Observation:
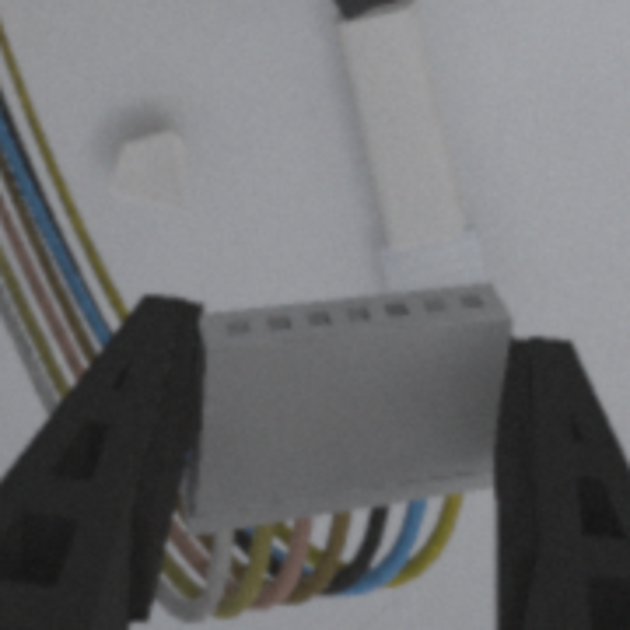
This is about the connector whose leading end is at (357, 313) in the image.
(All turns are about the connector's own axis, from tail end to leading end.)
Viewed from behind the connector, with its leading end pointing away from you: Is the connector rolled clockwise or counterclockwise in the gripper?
clockwise
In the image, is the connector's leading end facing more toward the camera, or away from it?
toward
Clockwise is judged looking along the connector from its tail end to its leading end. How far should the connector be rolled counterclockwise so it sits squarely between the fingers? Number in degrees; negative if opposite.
18.1
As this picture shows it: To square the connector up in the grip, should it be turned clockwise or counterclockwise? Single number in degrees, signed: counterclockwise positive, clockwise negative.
-18.1
